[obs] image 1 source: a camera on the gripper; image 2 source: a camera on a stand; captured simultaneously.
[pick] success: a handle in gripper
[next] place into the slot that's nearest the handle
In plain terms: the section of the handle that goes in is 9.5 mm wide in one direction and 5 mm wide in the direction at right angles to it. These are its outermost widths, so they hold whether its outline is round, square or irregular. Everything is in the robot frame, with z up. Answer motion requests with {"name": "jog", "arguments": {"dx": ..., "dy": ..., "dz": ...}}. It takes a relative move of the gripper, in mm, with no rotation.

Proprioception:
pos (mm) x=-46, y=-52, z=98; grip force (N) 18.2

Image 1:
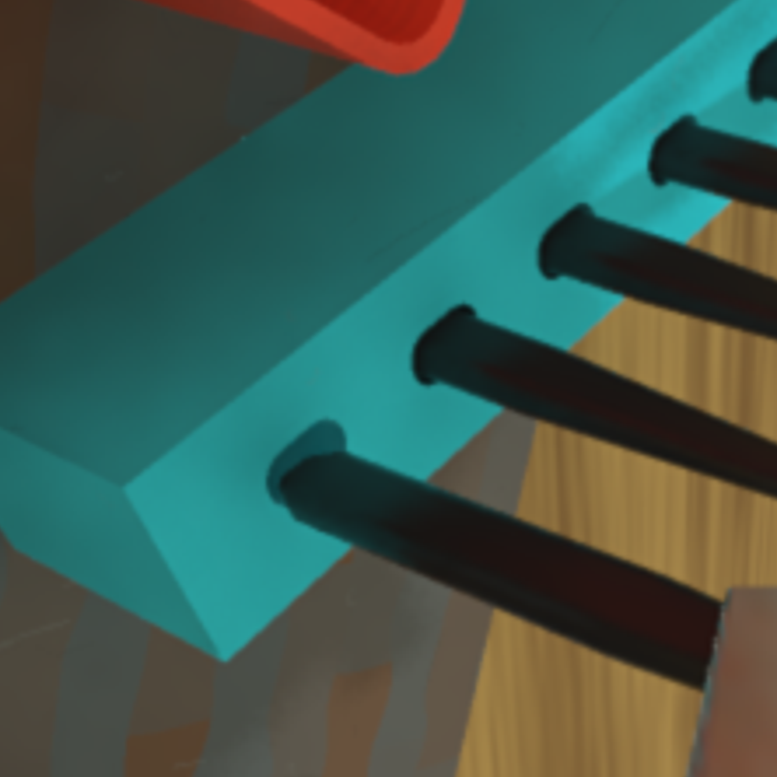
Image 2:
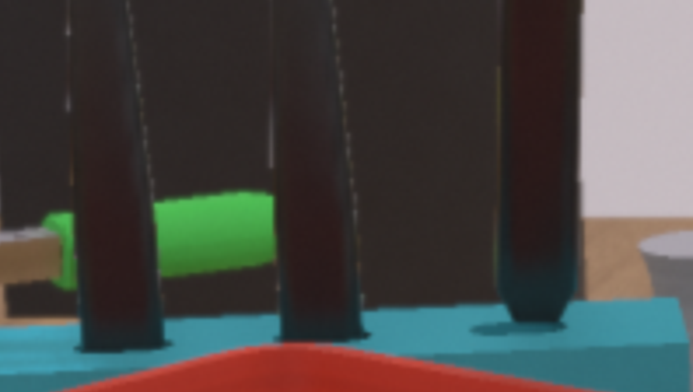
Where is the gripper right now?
x=-46, y=-52, z=98

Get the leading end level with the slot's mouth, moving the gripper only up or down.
{"name": "jog", "arguments": {"dx": 0, "dy": 0, "dz": -1}}

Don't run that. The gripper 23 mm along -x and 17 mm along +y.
{"name": "jog", "arguments": {"dx": -23, "dy": 17, "dz": 0}}
